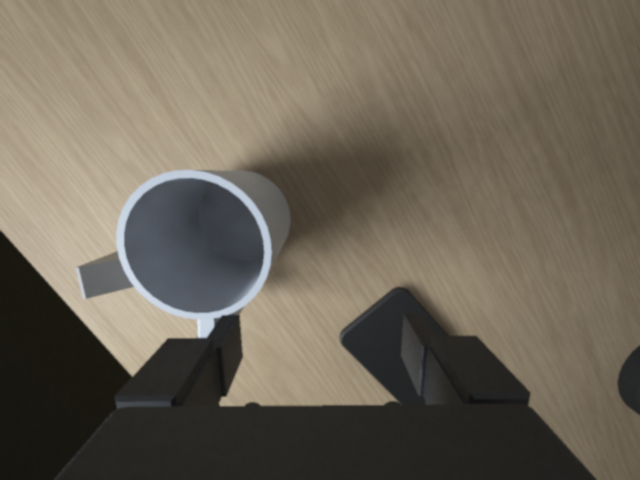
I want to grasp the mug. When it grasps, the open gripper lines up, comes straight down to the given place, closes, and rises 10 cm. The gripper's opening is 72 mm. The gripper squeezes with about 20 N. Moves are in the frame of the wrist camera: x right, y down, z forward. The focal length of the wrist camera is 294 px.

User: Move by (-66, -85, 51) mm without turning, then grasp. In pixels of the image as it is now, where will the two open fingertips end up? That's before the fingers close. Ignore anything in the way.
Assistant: (158, 173) and (273, 172)

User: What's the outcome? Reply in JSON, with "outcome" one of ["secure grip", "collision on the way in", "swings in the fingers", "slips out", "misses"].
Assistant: {"outcome": "slips out"}

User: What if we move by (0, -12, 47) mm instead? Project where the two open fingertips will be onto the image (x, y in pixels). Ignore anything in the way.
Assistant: (262, 291) and (380, 290)

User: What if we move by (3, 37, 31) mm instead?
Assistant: (261, 385) and (391, 384)

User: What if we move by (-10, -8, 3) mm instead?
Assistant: (221, 316) and (378, 314)

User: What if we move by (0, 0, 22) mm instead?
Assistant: (253, 322) and (390, 320)
